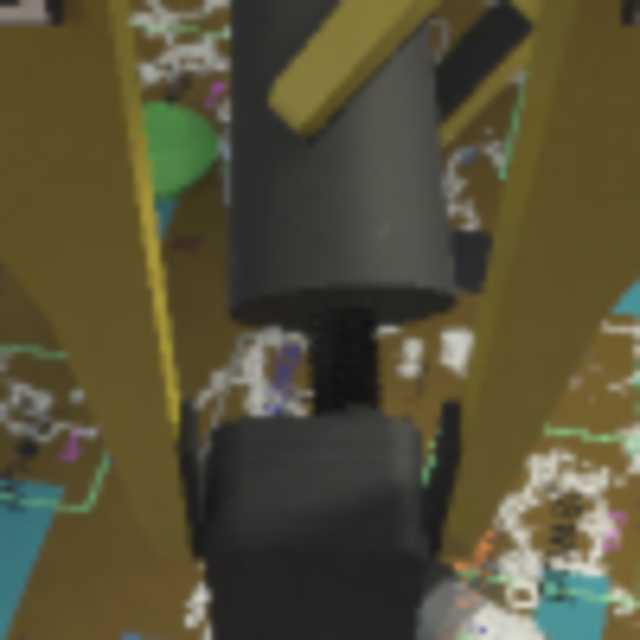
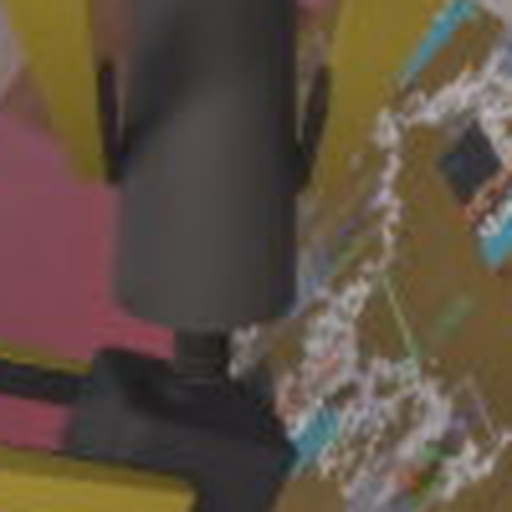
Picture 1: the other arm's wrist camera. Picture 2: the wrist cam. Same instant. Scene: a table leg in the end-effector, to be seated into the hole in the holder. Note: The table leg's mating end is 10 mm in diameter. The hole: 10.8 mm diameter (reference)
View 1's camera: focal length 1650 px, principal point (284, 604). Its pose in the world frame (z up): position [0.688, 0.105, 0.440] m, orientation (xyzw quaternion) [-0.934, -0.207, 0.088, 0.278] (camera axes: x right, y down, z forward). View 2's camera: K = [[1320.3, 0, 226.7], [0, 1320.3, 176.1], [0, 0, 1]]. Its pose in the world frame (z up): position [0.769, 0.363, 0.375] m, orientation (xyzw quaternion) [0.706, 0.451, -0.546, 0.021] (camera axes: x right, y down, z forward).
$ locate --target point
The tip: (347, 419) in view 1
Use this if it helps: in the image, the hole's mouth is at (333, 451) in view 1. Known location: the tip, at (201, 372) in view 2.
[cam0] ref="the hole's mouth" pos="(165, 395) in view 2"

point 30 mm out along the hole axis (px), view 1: (331, 251)
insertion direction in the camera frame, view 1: [0.00, 0.92, -0.40]
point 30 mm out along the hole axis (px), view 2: (240, 235)
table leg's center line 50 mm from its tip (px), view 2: (211, 74)
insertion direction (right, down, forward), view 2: [-0.41, 0.89, 0.22]
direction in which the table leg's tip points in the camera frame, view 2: [-0.04, 0.95, 0.32]
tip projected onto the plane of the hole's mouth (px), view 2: (185, 405)
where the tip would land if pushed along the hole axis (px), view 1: (348, 462)
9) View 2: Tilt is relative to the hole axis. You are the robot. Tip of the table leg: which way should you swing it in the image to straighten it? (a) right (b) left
b
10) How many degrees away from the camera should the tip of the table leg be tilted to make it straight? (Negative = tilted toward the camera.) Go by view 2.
-8°
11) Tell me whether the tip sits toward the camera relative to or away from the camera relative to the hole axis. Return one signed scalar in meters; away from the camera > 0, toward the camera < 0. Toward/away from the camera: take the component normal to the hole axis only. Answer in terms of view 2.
0.000
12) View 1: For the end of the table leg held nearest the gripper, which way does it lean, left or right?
left
